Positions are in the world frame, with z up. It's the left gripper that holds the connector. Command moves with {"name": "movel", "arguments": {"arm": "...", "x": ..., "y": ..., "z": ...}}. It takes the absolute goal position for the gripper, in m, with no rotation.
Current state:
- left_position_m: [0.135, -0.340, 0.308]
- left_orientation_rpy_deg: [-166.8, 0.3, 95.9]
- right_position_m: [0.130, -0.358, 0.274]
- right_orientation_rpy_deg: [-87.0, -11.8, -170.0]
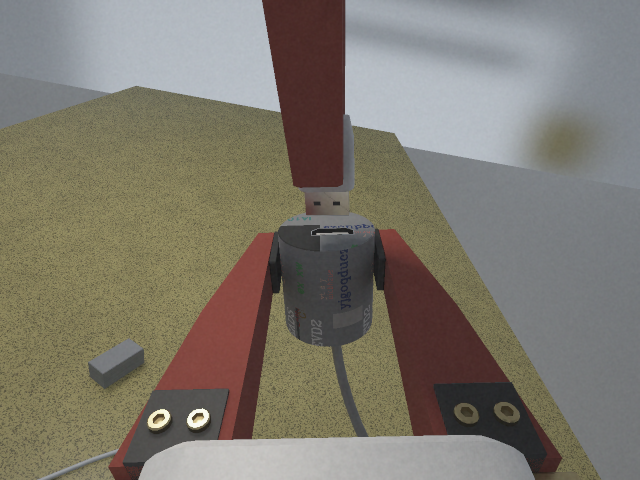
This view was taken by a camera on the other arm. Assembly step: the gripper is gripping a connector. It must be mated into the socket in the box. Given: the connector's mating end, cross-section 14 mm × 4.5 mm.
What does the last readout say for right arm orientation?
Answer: [-87.0, -11.8, -170.0]
